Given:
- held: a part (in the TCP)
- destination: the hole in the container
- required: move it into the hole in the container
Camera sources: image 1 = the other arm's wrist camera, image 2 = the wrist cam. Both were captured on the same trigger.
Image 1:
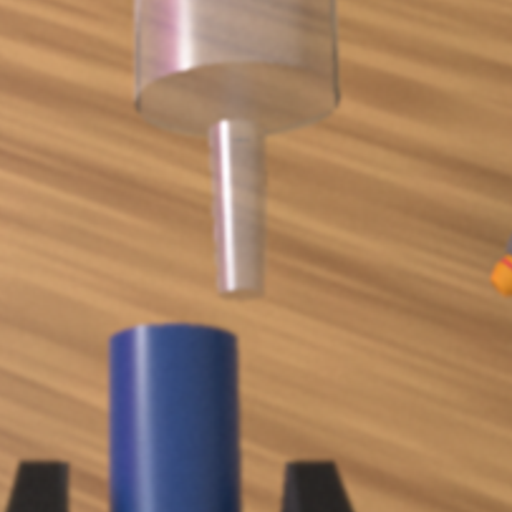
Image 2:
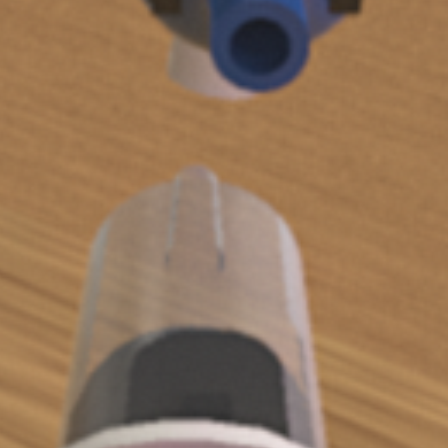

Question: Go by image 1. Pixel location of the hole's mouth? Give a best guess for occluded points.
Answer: (173, 341)
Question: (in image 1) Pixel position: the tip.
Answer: (241, 294)
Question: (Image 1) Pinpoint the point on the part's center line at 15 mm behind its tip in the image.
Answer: (238, 152)
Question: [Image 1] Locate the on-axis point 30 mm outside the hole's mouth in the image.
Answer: (169, 36)
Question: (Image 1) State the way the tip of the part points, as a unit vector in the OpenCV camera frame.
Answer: [0.00, 0.97, -0.24]
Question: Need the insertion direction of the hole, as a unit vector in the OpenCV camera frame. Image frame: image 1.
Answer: [0.00, 0.96, -0.28]
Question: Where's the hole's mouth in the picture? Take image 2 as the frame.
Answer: (260, 46)
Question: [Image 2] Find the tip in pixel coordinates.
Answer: (195, 183)
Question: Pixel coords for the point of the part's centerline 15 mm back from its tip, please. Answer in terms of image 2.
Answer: (194, 250)
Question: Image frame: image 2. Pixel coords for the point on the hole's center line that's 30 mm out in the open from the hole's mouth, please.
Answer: (272, 170)
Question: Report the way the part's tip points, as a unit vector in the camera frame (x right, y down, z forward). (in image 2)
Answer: [0.00, -0.26, 0.96]
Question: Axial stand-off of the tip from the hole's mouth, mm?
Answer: 8 mm
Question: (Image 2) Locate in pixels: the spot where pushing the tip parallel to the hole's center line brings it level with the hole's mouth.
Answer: (196, 149)
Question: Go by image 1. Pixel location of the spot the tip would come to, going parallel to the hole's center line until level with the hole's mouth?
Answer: (243, 376)
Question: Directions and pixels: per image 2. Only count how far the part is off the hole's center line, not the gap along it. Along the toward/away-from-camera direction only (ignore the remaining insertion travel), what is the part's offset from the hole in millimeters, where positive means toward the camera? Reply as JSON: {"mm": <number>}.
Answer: {"mm": -13}
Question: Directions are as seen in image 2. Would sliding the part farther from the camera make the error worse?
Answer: Yes
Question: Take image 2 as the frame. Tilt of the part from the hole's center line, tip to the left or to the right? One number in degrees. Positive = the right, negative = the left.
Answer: 0
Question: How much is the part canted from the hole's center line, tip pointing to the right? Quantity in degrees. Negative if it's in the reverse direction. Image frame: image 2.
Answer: 0
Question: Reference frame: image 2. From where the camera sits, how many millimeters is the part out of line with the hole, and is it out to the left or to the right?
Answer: 8 mm, to the left
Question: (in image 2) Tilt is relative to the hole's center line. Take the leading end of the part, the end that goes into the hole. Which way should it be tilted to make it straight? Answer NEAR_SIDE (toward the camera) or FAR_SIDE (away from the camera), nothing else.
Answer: NEAR_SIDE
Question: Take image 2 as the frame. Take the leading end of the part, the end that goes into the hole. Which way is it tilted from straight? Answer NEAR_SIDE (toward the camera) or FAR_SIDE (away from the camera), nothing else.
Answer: FAR_SIDE
